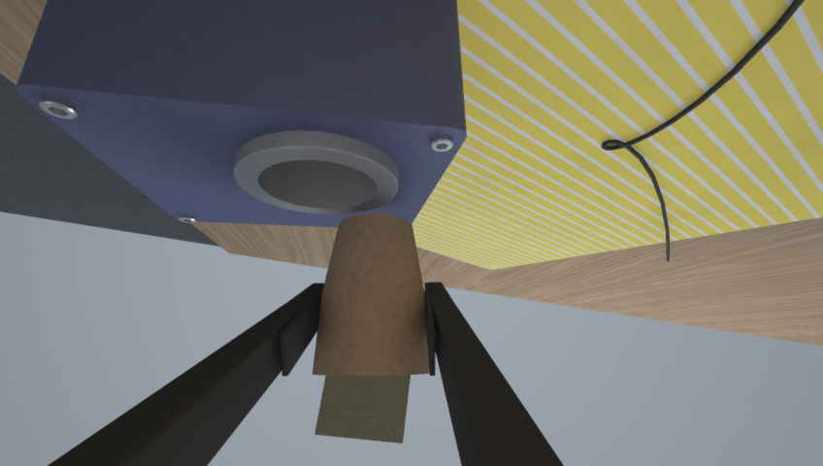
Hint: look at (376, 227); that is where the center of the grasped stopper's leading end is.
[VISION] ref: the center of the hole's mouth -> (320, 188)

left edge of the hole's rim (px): (259, 184)
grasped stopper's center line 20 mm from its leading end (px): (374, 287)
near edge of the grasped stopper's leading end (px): (379, 213)
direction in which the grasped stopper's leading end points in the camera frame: [-0.01, -0.94, 0.33]
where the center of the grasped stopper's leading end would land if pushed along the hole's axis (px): (376, 213)
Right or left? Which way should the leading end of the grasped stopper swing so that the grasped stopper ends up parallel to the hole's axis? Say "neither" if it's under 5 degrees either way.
neither
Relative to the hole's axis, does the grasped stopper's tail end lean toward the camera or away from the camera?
toward
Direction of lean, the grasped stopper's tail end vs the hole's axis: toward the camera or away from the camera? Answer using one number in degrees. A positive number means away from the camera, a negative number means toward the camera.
-2
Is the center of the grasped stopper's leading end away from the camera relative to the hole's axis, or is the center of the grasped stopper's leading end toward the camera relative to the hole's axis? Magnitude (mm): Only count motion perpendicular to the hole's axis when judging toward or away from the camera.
away, 18.8 mm
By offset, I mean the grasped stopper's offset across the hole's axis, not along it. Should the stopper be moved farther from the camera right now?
No
